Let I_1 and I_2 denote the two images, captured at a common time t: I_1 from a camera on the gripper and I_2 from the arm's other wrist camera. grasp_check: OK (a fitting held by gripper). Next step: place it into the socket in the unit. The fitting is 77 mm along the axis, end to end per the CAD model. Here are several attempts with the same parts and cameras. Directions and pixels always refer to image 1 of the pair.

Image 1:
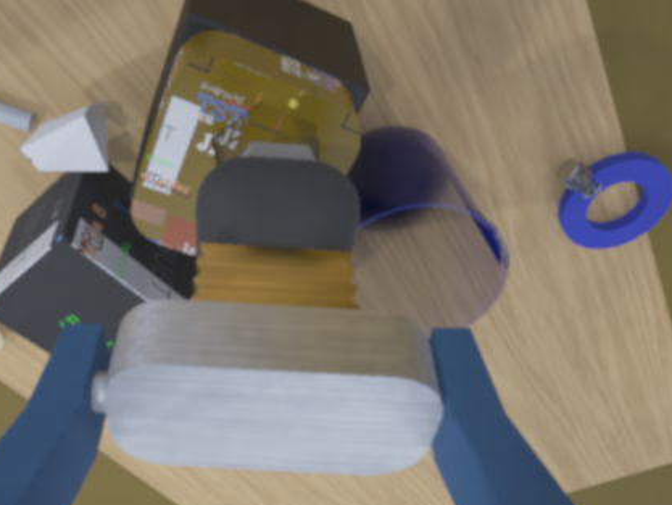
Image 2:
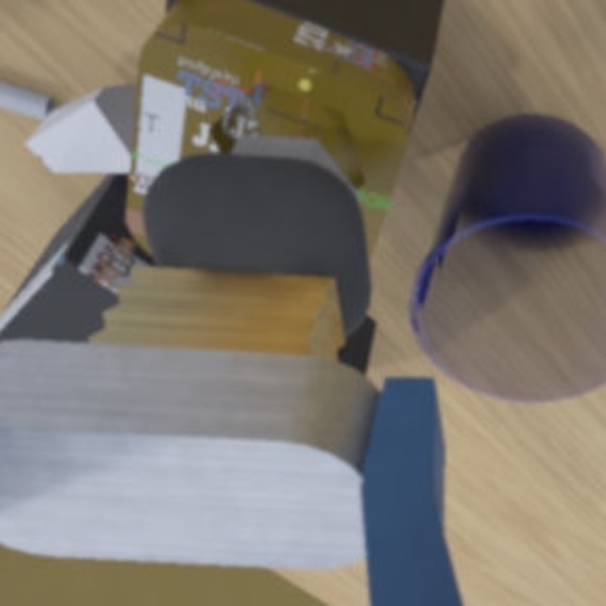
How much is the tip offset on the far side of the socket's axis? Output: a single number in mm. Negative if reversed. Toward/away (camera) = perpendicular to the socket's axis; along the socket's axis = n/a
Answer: +1.5
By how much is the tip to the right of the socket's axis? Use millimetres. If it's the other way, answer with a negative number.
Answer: +2.1
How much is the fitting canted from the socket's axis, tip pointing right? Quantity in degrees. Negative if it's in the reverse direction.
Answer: +2
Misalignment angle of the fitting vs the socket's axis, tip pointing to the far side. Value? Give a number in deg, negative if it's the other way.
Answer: 0
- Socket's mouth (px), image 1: [267, 158]
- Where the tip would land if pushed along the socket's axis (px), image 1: [275, 163]
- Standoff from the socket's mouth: 10.3 mm

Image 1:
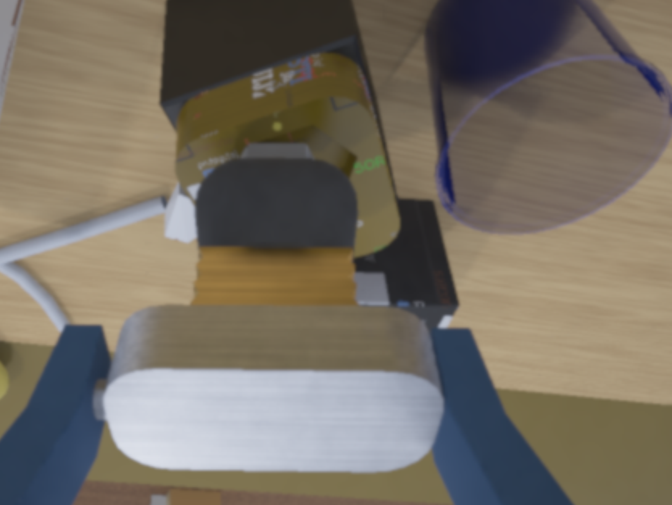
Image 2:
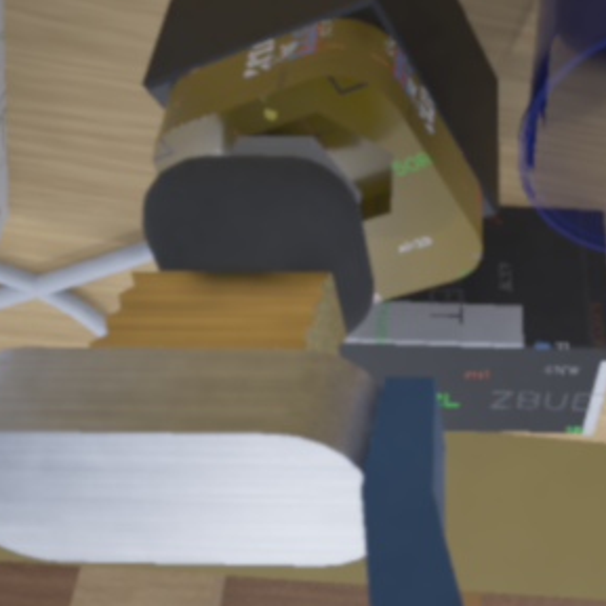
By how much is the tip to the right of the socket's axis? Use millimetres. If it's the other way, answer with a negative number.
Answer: -5.7
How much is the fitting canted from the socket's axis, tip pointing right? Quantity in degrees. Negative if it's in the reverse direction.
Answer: +3
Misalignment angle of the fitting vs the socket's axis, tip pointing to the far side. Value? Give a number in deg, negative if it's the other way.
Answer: +12
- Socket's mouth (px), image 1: [297, 174]
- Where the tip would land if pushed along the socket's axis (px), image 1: [276, 177]
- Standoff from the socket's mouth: 2.8 mm

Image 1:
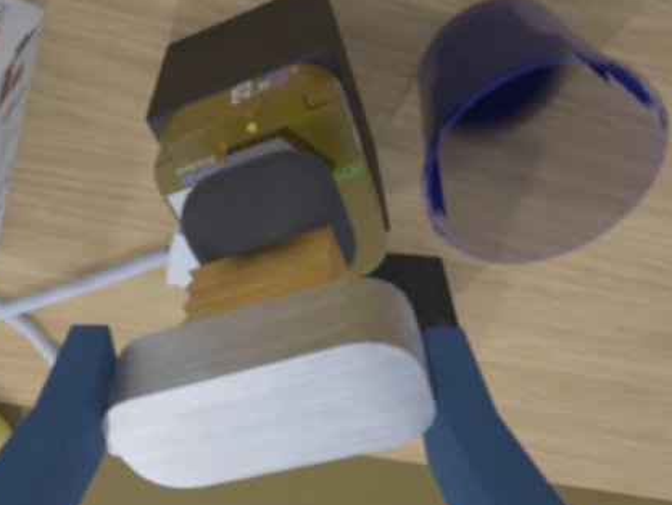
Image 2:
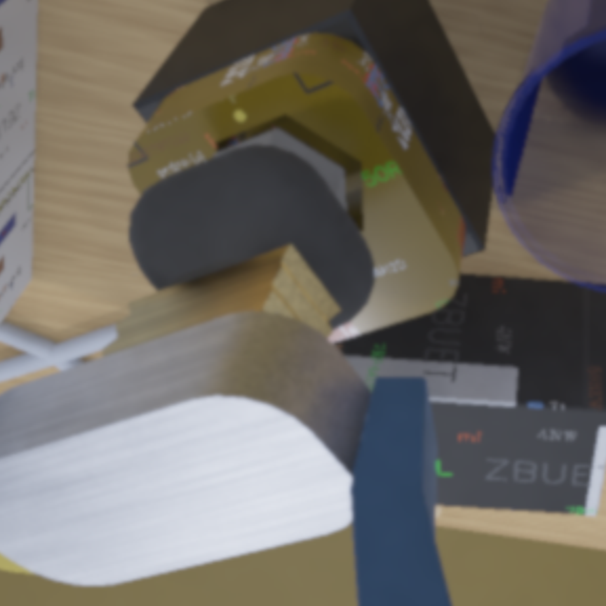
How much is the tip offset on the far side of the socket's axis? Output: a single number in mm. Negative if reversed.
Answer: +0.1
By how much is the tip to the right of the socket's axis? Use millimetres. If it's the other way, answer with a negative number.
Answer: -1.4
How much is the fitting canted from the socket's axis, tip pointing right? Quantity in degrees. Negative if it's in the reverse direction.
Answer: 0
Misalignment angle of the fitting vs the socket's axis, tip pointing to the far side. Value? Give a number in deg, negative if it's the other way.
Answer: 0
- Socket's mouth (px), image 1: [276, 183]
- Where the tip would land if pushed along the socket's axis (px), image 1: [271, 183]
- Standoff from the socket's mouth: 0.6 mm

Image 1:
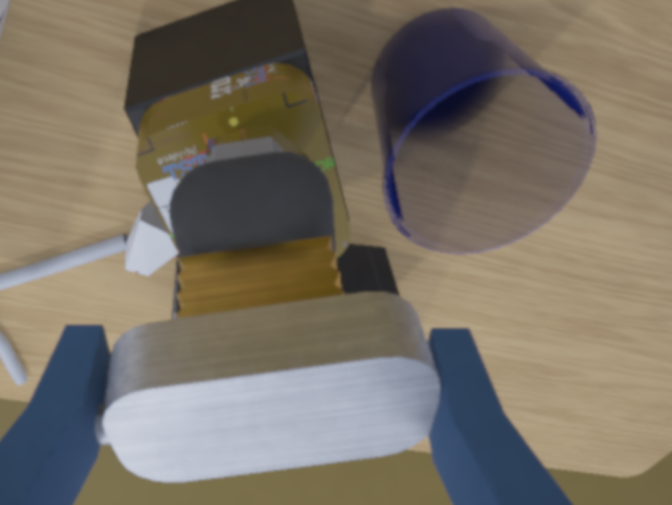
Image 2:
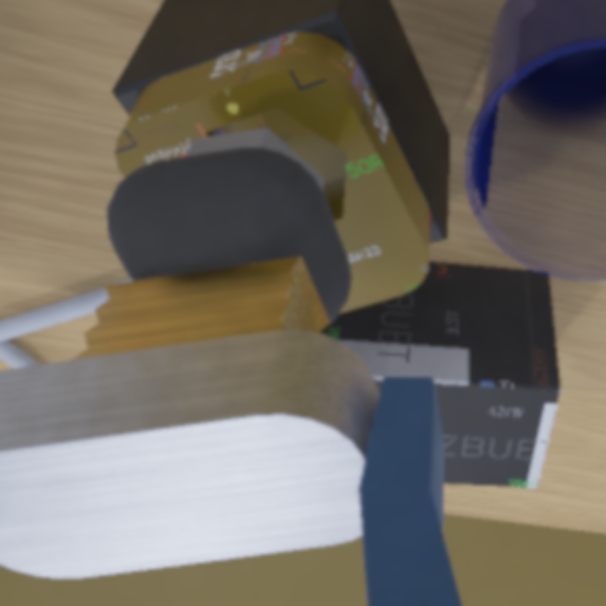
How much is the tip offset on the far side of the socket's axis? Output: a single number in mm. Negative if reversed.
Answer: -5.3
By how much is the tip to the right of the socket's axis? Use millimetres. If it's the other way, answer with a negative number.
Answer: -1.0
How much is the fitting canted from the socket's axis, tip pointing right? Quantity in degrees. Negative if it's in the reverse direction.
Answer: 0
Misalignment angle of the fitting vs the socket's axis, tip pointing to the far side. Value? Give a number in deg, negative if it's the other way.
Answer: 0
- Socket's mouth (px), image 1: [253, 174]
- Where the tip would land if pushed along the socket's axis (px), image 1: [247, 158]
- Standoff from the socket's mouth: 11.1 mm

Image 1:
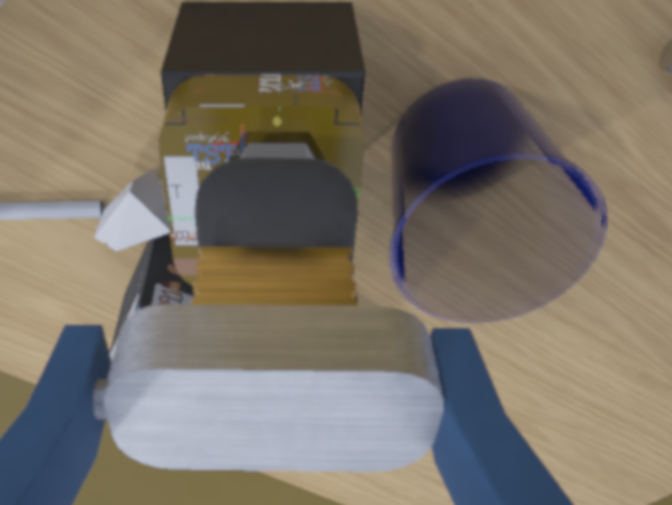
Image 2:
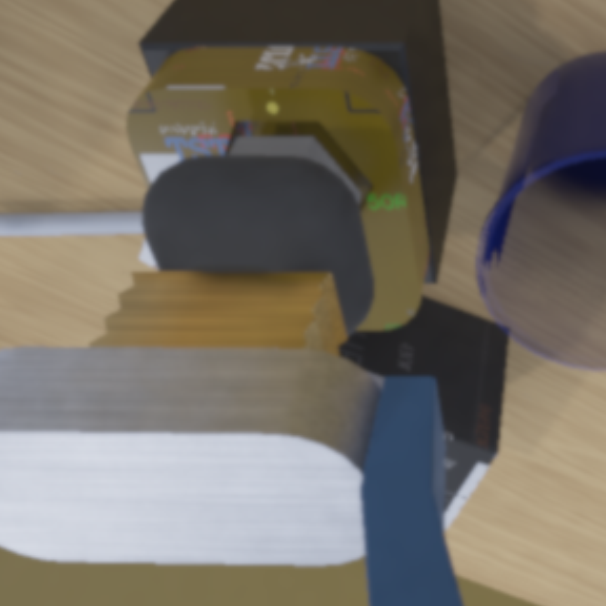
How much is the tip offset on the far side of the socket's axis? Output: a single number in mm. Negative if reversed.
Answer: 0.0
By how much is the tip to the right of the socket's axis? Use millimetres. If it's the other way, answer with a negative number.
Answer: 0.0
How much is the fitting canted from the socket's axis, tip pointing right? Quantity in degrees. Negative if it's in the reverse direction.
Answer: 0
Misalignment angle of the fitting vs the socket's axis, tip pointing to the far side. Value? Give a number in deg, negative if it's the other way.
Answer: 0
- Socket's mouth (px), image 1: [276, 181]
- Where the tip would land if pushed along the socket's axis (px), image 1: [276, 181]
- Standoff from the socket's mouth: 1.6 mm
